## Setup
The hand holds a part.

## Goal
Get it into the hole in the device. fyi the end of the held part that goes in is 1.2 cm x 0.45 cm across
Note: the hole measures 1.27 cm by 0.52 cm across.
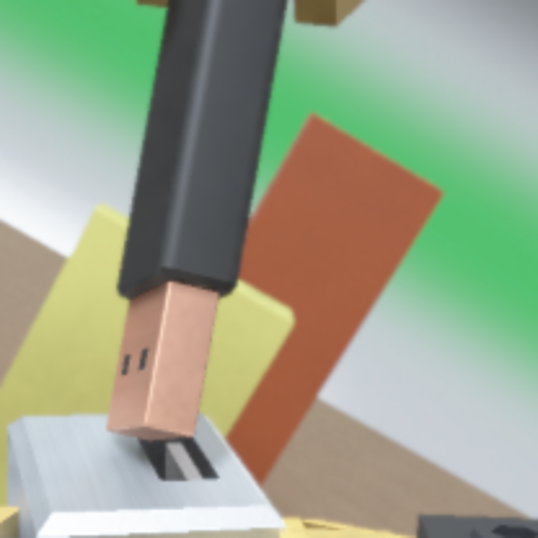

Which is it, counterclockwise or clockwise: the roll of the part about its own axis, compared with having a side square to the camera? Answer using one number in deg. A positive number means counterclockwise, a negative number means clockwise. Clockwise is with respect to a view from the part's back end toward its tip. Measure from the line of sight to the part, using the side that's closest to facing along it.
16
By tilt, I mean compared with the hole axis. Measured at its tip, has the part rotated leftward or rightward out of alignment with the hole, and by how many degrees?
Leftward, 8°
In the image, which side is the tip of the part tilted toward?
Left
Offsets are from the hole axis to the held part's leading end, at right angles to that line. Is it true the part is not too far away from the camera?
Yes
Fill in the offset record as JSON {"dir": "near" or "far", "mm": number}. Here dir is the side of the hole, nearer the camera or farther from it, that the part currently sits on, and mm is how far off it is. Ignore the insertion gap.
{"dir": "near", "mm": 2.5}
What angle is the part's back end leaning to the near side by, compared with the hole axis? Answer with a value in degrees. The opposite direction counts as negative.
-24
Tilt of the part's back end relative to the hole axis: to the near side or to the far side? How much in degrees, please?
24 deg to the far side
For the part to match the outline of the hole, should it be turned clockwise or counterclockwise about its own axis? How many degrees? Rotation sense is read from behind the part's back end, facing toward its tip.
4 deg clockwise
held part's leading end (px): (147, 433)
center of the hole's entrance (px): (175, 454)
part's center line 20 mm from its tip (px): (189, 202)
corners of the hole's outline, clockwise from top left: (133, 431), (188, 429), (221, 479), (160, 481)
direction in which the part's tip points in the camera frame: [-0.18, 0.98, -0.02]
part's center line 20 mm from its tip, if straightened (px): (156, 192)
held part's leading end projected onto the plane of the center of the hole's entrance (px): (146, 463)
